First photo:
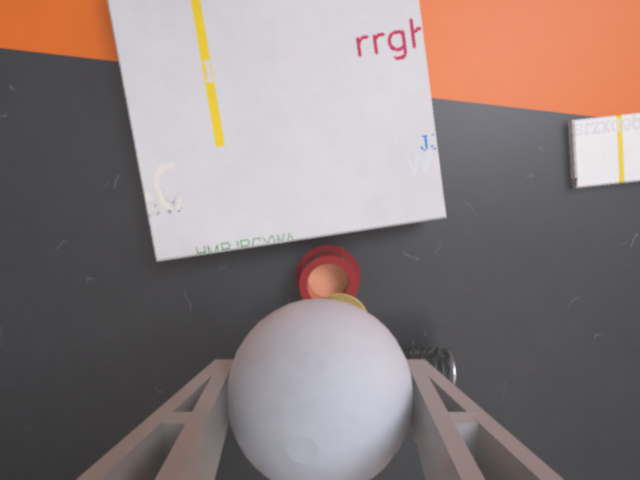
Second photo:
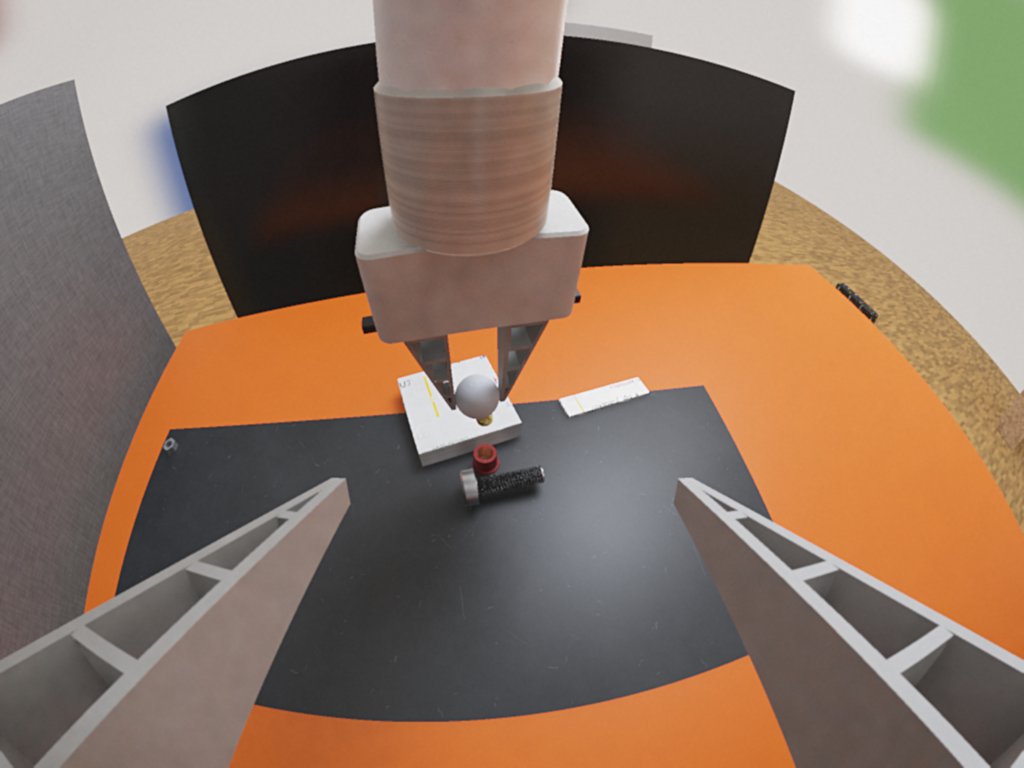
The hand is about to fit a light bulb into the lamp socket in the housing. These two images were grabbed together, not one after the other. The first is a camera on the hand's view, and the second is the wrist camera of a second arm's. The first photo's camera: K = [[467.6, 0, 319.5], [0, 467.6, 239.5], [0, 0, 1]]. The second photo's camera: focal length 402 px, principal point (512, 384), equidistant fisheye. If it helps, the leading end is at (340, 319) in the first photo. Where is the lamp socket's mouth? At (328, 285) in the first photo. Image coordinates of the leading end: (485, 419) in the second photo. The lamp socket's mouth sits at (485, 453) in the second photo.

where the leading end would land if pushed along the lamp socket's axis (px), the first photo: (335, 283)
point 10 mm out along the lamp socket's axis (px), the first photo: (329, 291)
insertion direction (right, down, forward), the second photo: [-0.01, 0.70, 0.72]
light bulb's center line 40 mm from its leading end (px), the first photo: (312, 415)
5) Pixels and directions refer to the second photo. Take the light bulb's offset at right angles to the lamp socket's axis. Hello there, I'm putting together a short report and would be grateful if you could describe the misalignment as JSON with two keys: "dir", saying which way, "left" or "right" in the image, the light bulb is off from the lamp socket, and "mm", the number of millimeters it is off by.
{"dir": "right", "mm": 2}
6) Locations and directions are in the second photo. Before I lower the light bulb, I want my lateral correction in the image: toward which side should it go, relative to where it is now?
The left.
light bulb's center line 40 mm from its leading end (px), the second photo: (475, 390)
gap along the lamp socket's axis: 45 mm
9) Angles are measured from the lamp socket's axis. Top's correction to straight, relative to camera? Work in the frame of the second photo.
8° away from the camera.
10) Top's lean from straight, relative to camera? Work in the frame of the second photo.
8° toward the camera.
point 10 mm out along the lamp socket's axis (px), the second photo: (484, 446)
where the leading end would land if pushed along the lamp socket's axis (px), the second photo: (487, 452)
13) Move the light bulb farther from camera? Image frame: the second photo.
No
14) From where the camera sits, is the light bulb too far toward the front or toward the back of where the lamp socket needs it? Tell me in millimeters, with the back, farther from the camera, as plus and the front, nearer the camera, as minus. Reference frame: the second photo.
+1 mm
